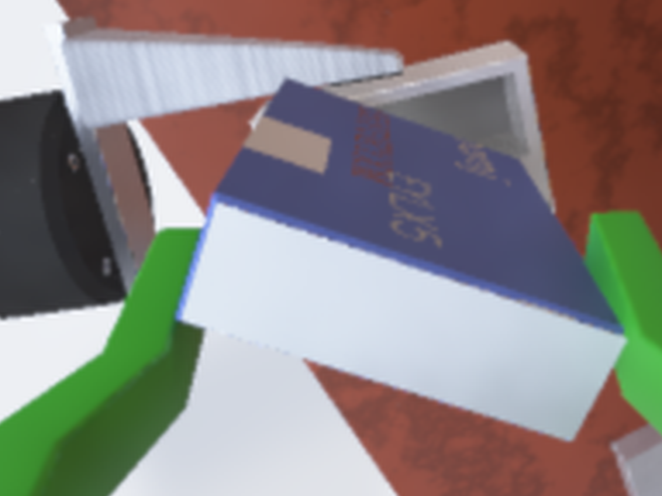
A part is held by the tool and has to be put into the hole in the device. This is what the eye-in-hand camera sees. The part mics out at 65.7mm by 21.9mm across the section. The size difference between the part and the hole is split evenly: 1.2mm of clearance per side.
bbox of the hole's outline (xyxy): [274, 72, 530, 209]
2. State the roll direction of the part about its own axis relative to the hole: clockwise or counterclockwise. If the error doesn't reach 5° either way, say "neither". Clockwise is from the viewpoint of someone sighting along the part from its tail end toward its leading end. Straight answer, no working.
clockwise
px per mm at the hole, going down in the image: 3.4
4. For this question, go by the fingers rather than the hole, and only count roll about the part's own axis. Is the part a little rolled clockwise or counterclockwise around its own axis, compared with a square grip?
clockwise
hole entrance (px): (402, 143)
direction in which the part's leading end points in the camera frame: [0.01, -0.34, 0.94]
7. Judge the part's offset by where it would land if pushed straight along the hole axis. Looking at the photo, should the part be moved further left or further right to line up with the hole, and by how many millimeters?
Further right, 3.5 mm
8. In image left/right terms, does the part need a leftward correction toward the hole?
No
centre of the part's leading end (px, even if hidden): (390, 155)
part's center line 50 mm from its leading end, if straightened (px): (391, 219)
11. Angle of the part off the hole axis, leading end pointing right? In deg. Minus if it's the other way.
-1
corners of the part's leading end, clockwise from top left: (287, 80), (515, 160), (486, 225), (265, 149)
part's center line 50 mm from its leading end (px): (394, 222)
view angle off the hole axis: 14°
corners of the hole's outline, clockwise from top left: (274, 130), (514, 72), (530, 155), (298, 209)
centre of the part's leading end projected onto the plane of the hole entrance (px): (390, 146)
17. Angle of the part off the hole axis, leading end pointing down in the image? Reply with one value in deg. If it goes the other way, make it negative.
-1
